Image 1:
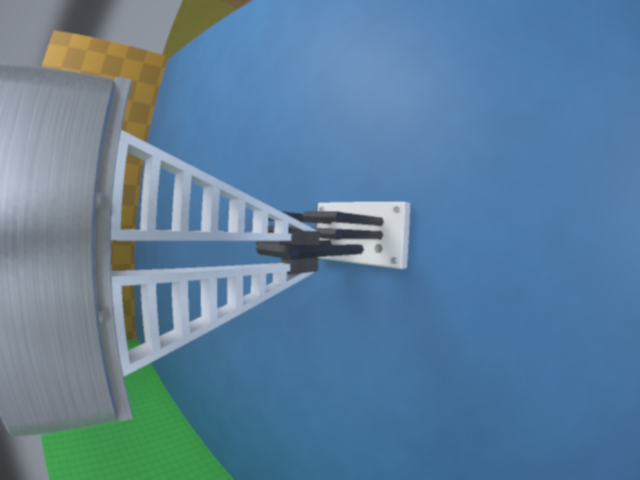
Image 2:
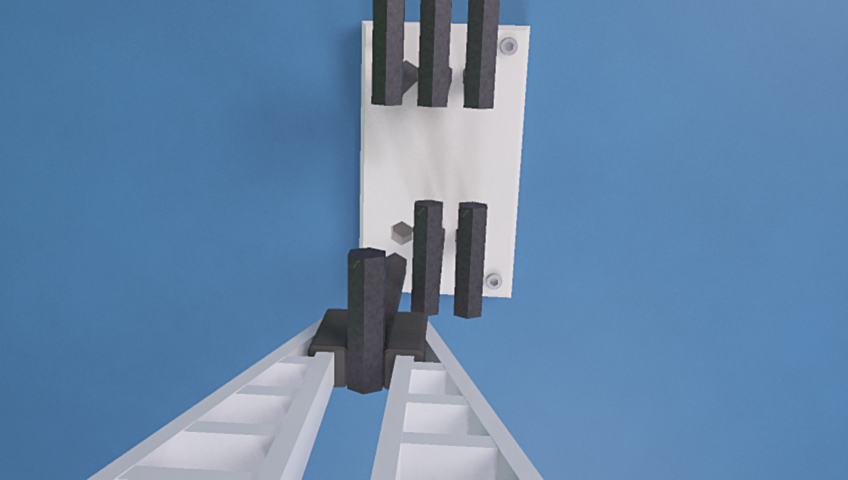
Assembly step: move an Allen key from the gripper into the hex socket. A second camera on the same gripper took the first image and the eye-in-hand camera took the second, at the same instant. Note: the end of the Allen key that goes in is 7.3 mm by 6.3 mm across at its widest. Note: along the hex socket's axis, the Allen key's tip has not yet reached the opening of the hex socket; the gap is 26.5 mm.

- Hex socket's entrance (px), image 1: (378, 248)
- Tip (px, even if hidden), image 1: (359, 249)
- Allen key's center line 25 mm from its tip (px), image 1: (335, 250)
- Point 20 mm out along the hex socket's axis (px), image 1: (363, 249)
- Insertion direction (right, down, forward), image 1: [0.65, 0.00, 0.76]
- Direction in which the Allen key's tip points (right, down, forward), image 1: [0.65, 0.00, 0.76]
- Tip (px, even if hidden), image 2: (394, 264)
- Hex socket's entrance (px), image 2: (401, 233)
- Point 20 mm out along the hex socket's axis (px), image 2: (395, 252)
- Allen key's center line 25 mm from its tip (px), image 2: (385, 297)
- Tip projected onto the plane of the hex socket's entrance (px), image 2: (402, 237)
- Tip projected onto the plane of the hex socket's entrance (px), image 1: (380, 248)
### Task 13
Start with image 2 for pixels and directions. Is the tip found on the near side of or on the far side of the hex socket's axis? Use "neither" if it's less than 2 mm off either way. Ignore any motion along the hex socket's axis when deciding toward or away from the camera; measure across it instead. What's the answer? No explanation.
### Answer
neither
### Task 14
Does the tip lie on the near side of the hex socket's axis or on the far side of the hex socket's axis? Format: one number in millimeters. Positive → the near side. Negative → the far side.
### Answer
-1
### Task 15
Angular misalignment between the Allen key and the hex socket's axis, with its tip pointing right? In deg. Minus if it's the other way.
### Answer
0
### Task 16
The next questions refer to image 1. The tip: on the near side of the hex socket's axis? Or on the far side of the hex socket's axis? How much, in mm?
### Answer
1 mm to the near side
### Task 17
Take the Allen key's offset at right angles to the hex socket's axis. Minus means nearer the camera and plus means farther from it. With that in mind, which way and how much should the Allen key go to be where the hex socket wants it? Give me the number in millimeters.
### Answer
+1 mm
